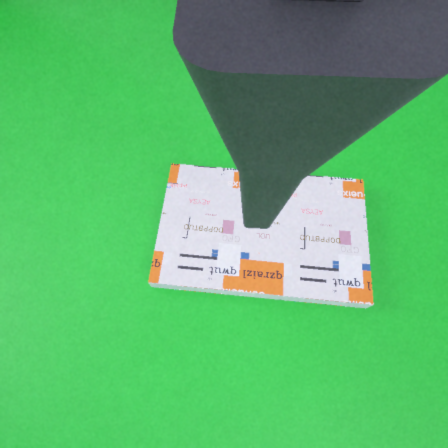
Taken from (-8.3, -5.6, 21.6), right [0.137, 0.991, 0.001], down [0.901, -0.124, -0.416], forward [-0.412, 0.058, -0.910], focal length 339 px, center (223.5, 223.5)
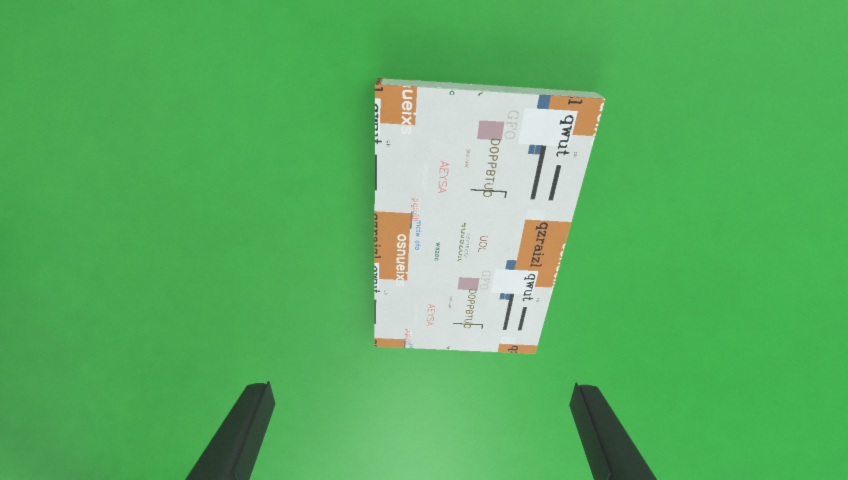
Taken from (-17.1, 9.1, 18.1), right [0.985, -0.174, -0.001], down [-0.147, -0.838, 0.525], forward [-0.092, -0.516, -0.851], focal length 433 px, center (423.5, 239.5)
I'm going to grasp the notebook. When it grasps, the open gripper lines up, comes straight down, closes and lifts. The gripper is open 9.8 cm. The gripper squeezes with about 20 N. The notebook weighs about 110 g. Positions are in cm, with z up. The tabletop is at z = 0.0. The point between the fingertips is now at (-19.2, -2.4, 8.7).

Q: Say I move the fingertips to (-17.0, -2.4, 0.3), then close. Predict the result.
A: It's held firmly, and lifts cleanly.

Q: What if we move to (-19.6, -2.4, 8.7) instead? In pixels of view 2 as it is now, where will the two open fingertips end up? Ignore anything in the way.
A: (260, 394) and (559, 395)

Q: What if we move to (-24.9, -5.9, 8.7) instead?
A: (161, 469) and (419, 471)

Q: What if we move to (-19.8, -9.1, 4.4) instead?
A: (334, 412) and (533, 413)

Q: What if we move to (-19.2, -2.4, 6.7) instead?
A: (288, 348) and (556, 349)

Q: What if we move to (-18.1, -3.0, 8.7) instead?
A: (312, 400) and (607, 401)

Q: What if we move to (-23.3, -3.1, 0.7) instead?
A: (246, 280) and (442, 281)

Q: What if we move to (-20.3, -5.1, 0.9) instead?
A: (316, 305) and (507, 306)

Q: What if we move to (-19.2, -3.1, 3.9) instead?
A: (311, 310) and (539, 312)
